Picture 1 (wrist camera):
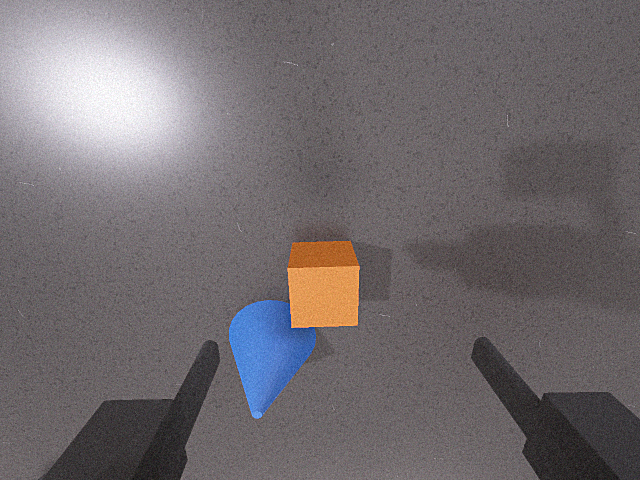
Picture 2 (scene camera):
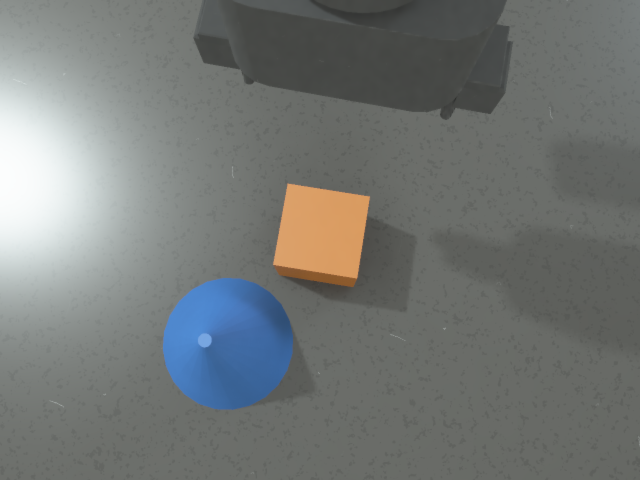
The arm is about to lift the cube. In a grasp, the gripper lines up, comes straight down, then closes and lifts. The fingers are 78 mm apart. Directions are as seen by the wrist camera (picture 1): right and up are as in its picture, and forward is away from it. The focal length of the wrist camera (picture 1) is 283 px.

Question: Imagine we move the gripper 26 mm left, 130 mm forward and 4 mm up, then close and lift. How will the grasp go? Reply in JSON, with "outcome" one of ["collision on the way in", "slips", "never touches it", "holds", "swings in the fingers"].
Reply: {"outcome": "collision on the way in"}

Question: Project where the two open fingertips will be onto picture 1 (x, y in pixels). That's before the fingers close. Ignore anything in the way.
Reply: (245, 279) and (347, 278)

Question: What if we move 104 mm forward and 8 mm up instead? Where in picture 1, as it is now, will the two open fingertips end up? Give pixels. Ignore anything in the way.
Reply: (274, 279) and (389, 278)

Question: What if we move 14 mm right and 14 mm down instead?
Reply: (264, 397) and (516, 393)

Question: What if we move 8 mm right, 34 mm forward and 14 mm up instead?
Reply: (266, 288) and (449, 287)

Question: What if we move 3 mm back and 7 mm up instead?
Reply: (216, 331) and (476, 328)

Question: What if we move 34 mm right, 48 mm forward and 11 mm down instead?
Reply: (326, 334) and (489, 332)

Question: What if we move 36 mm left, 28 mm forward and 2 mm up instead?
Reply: (154, 318) and (347, 316)

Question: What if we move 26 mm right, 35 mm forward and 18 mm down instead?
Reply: (309, 361) and (490, 358)
